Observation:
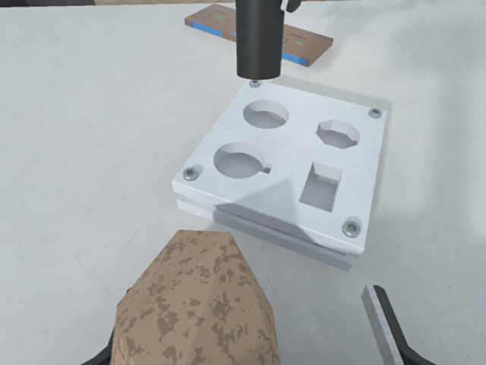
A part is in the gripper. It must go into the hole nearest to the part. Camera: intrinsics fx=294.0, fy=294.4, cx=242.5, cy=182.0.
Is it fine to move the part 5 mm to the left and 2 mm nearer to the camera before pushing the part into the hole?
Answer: No. That move goes the wrong way. Swing the part's tail end 3 deg to the right and 15 deg nearer to the camera, pivoting on its tip. Move the part 5 mm to the right and 2 mm nearer to the camera. Then slide it straight in.
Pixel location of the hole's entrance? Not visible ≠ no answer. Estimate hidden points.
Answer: (265, 113)
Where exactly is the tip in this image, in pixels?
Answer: (258, 73)
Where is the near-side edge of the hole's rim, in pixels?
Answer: (264, 128)
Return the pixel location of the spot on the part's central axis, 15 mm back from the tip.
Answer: (259, 35)
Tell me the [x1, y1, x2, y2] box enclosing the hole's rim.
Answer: [242, 100, 289, 129]
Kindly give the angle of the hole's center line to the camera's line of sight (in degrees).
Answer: 53 deg
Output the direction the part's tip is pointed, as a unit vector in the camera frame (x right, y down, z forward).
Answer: [0.00, 0.82, 0.57]
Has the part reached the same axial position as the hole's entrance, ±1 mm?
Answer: no
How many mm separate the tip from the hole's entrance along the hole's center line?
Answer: 19 mm
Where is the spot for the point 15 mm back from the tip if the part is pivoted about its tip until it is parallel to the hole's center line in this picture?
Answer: (260, 38)
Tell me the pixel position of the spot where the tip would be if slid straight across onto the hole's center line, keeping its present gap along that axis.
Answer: (269, 76)
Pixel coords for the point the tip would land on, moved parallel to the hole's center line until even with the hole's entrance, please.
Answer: (256, 110)
